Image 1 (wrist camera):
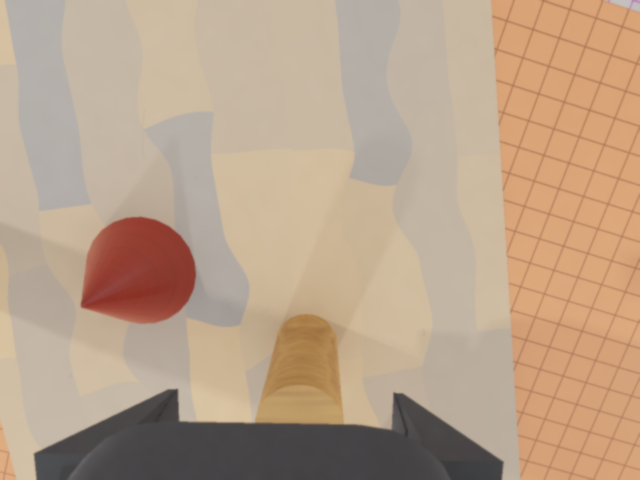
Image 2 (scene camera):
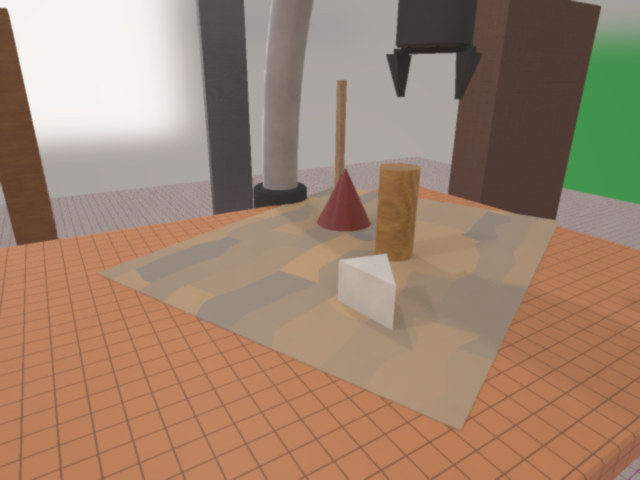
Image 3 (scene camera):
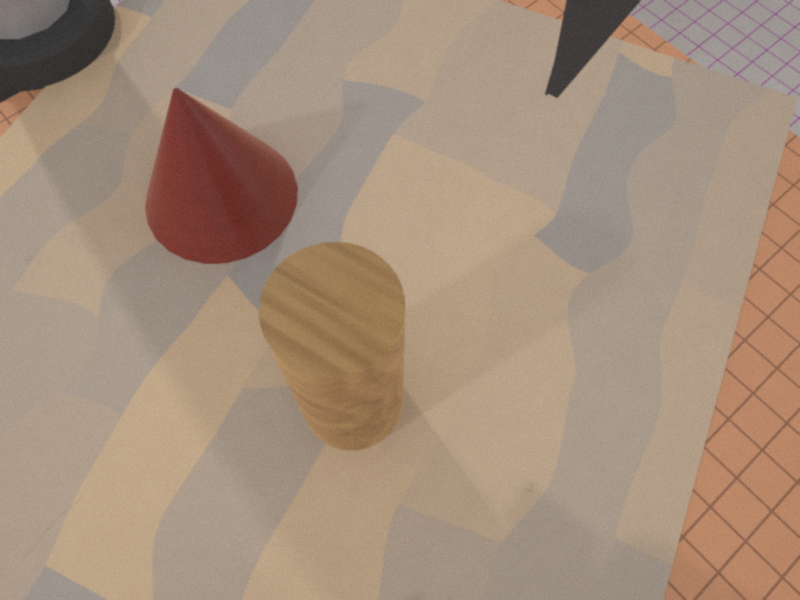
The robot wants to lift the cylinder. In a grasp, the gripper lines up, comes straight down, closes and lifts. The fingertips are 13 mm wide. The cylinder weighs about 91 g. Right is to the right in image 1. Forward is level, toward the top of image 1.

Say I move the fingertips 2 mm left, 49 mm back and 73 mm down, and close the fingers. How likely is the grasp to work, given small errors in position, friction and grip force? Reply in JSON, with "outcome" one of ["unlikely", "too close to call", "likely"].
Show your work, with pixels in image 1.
Open fingertips: (227, 417) and (362, 420)
Their height above the table: 97 mm
Way in: clear.
The fingers overlap it by 5 mm from their tips.
Width at the pads: 43 mm
Once gripped, the pads press on it head-on.
Weight: about 91 g
Center of mass: (303, 377), 1 mm horizontally from the middle of where it's gripped
The pads can hold that.
Answer: {"outcome": "likely"}

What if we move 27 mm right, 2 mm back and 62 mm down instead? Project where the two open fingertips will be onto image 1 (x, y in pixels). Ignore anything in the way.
(282, 336) and (430, 338)

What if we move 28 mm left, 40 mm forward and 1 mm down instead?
(78, 281) and (301, 285)

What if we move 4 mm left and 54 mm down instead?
(208, 339) and (362, 342)

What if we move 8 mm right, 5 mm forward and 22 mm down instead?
(219, 361) and (405, 364)

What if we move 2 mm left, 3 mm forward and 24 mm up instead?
(139, 447) and (398, 452)

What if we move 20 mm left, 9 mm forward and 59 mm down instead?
(174, 316) and (325, 319)

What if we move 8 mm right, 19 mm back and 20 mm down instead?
(220, 426) and (403, 429)
